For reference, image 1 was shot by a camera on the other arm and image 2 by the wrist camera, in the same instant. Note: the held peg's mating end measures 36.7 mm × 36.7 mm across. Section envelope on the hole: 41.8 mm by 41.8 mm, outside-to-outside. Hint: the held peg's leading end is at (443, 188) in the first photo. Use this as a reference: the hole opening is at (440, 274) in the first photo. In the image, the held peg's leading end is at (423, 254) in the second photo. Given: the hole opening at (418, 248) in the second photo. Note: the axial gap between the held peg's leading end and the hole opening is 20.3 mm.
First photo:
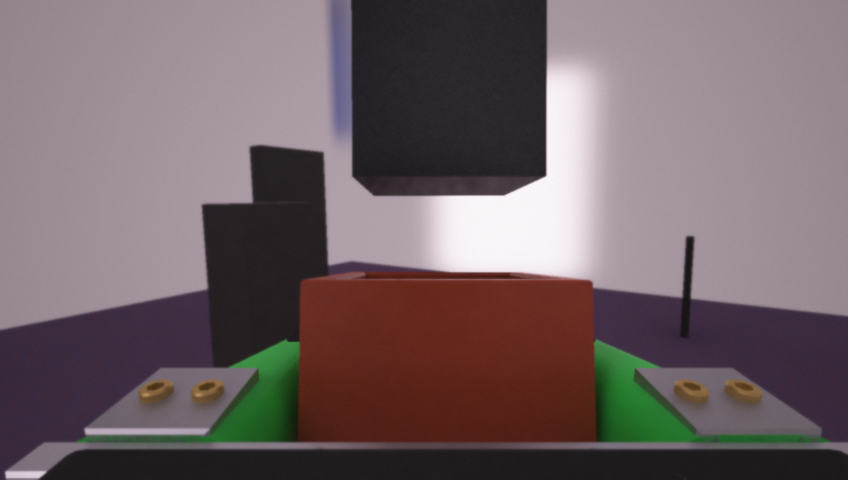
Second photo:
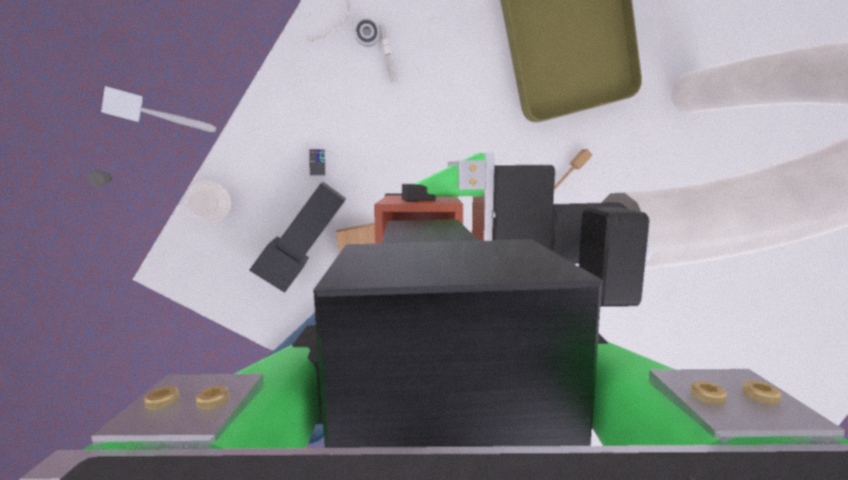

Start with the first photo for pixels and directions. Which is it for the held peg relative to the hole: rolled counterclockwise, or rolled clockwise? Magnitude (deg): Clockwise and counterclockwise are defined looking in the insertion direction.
0.8° counterclockwise
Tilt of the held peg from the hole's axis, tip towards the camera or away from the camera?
away
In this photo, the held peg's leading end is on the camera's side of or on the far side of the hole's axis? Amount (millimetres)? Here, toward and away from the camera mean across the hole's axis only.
2.9 mm to the camera's side
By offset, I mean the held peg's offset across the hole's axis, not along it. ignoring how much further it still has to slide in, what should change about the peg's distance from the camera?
make it farther
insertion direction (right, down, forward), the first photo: [0.00, 1.00, -0.05]
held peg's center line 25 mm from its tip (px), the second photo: (426, 266)
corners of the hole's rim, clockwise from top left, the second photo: (382, 212), (455, 212), (454, 282), (383, 282)
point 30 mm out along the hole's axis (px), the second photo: (417, 260)
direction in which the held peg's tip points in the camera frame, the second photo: [-0.05, -0.18, 0.98]
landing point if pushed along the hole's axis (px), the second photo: (424, 246)
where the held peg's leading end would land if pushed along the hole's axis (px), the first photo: (443, 275)
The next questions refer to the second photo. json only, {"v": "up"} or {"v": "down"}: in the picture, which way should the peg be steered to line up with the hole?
{"v": "down"}
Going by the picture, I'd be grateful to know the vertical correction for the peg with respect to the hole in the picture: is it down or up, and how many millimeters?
Down, 0.7 mm
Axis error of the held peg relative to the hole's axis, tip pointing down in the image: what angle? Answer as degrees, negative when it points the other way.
-0.2
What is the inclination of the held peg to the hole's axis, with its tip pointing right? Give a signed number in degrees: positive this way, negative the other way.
-3.6
